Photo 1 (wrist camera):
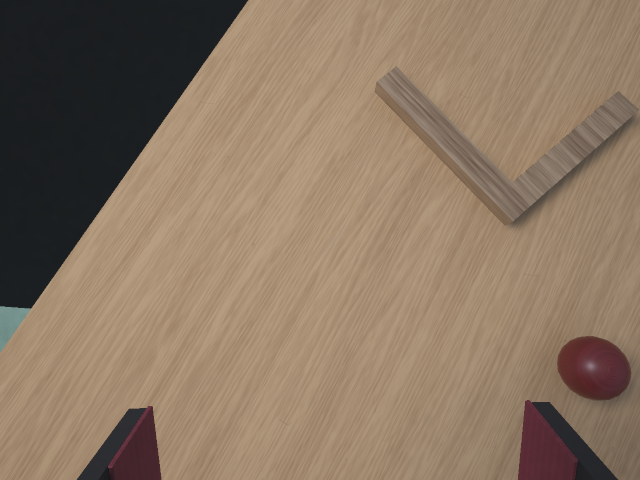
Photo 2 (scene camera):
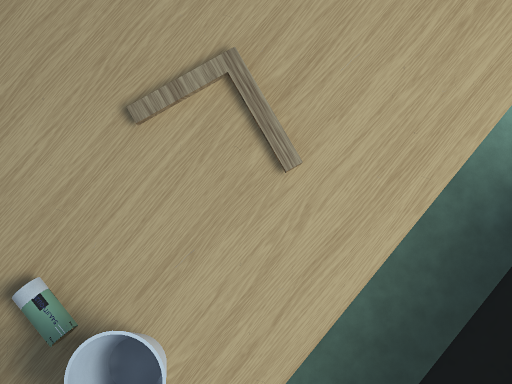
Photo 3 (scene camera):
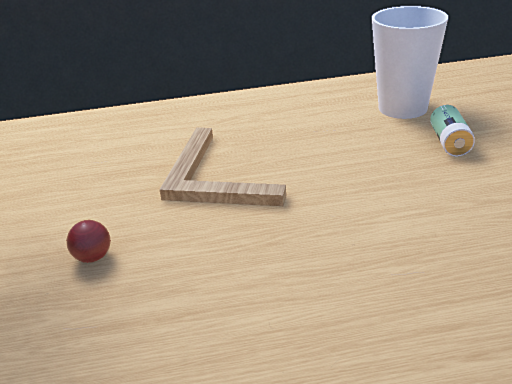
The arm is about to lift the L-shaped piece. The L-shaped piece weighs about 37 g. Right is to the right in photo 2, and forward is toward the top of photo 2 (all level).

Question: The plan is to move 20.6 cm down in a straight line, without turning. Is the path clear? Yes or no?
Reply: No
